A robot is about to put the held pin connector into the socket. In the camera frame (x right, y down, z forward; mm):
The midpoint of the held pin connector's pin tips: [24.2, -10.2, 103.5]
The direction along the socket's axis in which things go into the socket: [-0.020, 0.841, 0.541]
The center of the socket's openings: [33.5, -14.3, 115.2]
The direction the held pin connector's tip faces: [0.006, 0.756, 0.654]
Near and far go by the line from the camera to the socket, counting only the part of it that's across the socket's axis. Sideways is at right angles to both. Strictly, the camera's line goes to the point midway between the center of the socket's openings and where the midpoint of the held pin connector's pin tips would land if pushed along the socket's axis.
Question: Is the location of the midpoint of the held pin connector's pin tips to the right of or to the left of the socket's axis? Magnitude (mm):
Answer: 5 mm left
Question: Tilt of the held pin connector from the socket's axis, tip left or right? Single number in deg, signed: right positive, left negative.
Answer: -1
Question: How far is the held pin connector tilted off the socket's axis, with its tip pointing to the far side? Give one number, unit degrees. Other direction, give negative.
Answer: 8
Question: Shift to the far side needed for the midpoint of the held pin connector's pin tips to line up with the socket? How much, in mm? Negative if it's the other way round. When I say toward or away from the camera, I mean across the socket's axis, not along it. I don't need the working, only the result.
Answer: 14
